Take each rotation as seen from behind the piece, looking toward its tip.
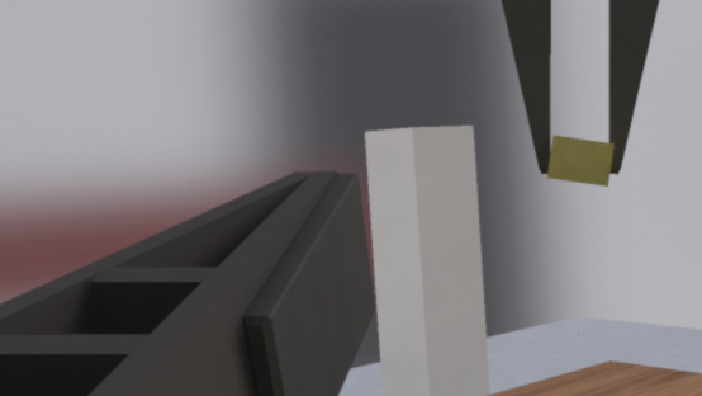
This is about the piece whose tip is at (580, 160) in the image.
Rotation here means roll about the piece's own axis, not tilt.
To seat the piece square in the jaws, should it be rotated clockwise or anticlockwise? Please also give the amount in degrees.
clockwise, 8°
